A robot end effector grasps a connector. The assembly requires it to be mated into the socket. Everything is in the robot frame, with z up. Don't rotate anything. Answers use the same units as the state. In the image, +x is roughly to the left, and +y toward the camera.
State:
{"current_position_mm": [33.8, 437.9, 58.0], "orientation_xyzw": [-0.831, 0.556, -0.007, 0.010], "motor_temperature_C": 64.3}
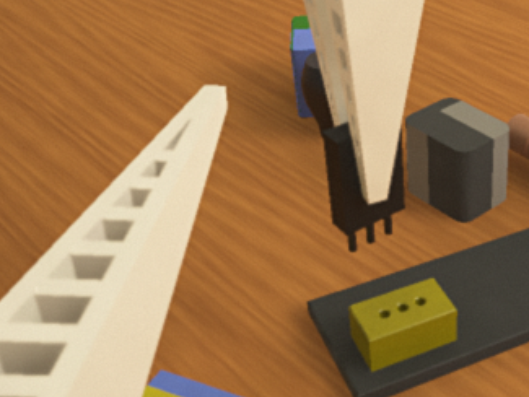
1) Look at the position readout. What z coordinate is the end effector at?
58.0 mm
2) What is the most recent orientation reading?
[-0.831, 0.556, -0.007, 0.010]
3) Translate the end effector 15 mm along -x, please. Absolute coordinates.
[18.8, 437.9, 58.0]
